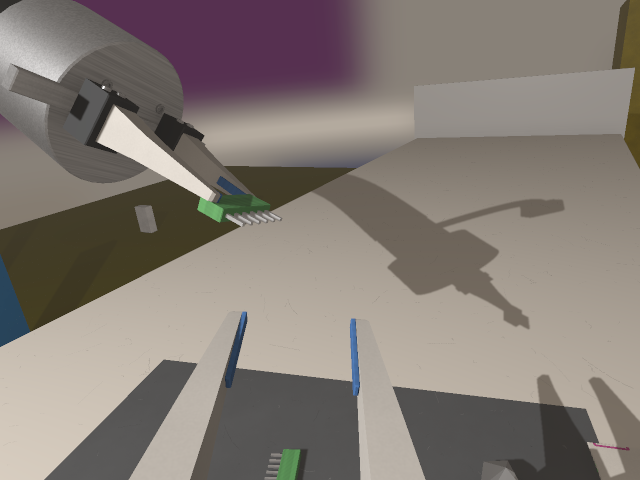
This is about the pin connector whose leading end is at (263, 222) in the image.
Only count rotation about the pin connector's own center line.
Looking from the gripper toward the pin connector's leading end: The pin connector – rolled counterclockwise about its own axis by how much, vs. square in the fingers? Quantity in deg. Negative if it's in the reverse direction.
-12
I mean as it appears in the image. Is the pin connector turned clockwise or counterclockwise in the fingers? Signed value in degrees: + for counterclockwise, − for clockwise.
12
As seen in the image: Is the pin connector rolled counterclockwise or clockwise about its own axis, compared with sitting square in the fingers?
Counterclockwise
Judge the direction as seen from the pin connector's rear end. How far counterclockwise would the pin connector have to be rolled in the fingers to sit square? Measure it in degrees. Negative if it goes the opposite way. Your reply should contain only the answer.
12
